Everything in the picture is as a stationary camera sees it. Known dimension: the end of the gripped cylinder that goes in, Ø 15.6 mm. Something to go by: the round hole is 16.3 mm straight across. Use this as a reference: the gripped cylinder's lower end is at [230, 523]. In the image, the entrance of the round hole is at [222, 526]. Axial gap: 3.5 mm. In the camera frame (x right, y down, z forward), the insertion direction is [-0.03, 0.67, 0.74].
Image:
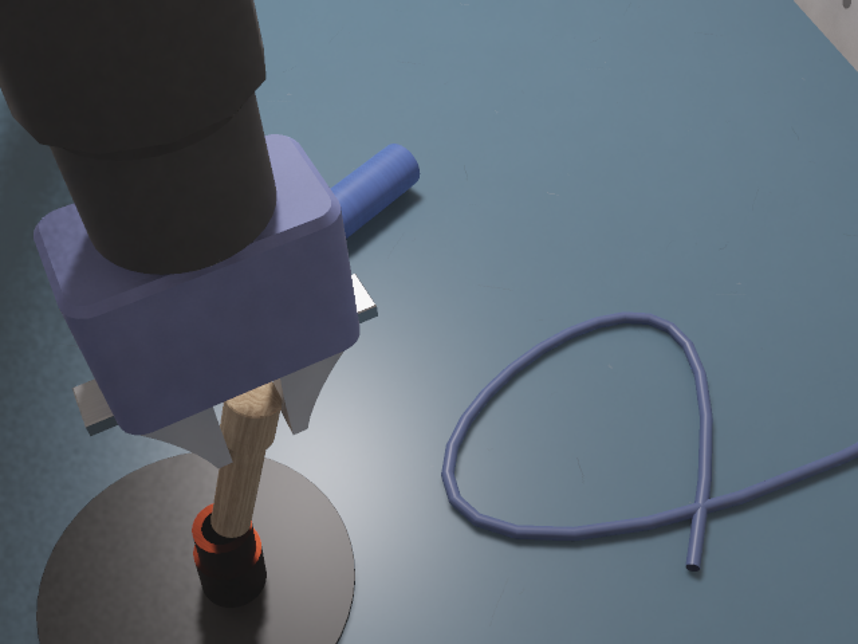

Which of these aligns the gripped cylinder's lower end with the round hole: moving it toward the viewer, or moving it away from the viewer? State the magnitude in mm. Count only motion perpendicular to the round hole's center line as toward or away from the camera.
away, 2.0 mm
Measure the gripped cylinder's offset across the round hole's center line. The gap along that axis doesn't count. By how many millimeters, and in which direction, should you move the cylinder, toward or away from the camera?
2.0 mm away from the camera
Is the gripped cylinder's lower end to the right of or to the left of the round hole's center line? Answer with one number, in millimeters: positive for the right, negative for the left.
3.4
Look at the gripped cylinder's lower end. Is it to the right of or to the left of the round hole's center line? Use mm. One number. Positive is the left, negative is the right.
-3.4
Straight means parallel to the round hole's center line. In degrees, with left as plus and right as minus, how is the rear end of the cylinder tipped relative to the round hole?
-13°
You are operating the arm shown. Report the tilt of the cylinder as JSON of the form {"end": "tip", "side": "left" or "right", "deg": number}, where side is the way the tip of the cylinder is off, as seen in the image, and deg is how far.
{"end": "tip", "side": "left", "deg": 13}
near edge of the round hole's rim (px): [226, 543]
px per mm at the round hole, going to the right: 2.6
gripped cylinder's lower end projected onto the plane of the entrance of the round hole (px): [231, 528]
